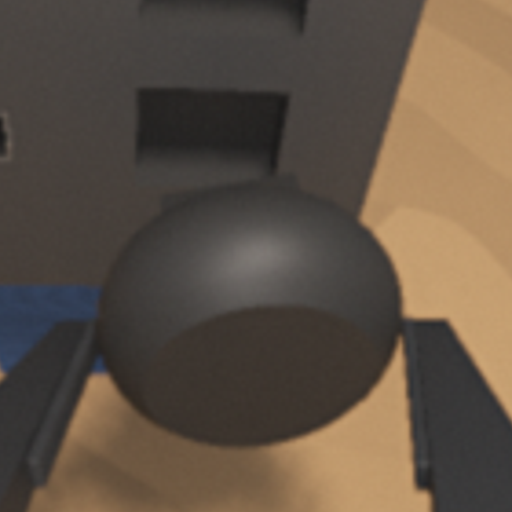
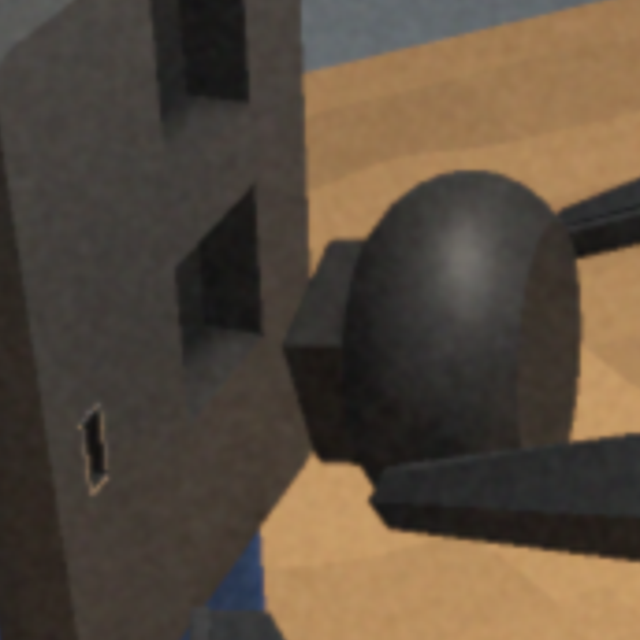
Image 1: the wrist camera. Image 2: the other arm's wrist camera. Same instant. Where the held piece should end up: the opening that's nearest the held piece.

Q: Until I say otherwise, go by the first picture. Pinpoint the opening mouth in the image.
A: (209, 141)

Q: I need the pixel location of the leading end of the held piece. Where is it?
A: (235, 228)

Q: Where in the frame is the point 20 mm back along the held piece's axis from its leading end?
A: (248, 305)

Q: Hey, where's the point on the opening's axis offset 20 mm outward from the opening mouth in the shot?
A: (210, 221)

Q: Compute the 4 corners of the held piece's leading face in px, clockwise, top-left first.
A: (163, 194), (292, 172), (300, 258), (183, 278)

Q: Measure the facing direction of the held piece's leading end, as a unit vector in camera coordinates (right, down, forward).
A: [-0.19, -0.75, 0.64]

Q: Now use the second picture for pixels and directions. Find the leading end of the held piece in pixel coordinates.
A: (320, 350)

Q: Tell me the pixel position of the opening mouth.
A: (221, 304)

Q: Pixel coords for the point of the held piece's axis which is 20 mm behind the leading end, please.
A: (440, 354)

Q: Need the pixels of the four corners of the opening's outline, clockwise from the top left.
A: (254, 182), (263, 335), (188, 426), (174, 268)

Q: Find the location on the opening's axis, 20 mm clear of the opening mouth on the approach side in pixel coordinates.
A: (337, 325)

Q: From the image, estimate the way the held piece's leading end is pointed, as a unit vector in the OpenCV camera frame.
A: [-0.90, -0.08, 0.43]

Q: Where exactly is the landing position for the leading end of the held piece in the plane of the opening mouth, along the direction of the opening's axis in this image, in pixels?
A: (239, 335)

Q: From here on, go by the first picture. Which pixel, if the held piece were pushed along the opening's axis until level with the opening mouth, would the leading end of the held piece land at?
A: (233, 171)

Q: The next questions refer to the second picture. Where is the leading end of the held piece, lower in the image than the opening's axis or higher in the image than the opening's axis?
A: Lower

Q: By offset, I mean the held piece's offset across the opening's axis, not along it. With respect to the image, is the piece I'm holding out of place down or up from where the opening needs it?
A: down

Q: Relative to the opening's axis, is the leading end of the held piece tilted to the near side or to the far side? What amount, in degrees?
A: 1 deg to the far side

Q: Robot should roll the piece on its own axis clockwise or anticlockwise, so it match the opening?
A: clockwise

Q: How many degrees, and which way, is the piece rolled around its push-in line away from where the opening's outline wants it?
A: 11° counterclockwise.

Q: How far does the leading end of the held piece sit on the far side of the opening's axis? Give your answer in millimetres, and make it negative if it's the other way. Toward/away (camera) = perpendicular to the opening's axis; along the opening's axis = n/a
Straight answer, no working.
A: 10

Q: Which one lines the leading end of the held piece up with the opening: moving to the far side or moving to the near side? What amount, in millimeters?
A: 10 mm to the near side

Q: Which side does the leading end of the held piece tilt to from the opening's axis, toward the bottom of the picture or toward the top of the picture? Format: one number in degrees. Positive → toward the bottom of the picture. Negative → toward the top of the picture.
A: 8

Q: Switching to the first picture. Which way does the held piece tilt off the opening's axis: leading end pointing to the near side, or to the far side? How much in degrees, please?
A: 7 deg to the far side

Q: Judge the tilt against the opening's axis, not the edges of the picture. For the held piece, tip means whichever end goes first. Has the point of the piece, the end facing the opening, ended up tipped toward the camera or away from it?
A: Away from it
